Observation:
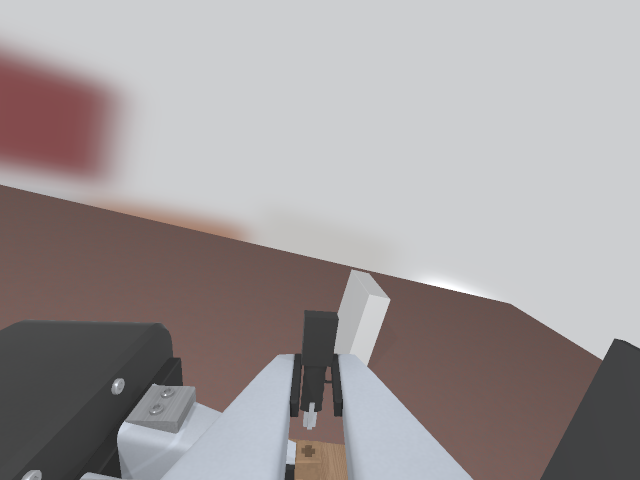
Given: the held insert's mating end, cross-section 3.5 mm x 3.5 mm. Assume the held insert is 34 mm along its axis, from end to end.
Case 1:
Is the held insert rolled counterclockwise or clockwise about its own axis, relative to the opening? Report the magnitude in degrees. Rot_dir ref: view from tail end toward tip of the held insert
Counterclockwise, 4 degrees
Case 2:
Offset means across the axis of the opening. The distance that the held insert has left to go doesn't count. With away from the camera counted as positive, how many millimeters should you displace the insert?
1.1 mm
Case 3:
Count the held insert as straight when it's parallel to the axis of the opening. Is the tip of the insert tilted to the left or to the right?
The tip is tilted to the left.
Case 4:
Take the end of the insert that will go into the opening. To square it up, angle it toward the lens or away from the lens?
Away from the lens
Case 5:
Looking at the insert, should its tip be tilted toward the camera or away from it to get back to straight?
away
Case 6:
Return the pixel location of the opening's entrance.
(308, 450)
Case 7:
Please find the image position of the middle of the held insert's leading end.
(309, 425)
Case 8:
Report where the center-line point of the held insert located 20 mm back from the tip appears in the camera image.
(316, 361)
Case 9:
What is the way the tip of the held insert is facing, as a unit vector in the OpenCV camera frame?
[-0.10, 0.98, 0.16]
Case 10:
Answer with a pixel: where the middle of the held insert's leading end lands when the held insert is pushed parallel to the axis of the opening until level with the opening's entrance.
(308, 453)
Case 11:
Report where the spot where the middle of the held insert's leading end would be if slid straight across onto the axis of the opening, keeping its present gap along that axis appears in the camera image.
(308, 422)
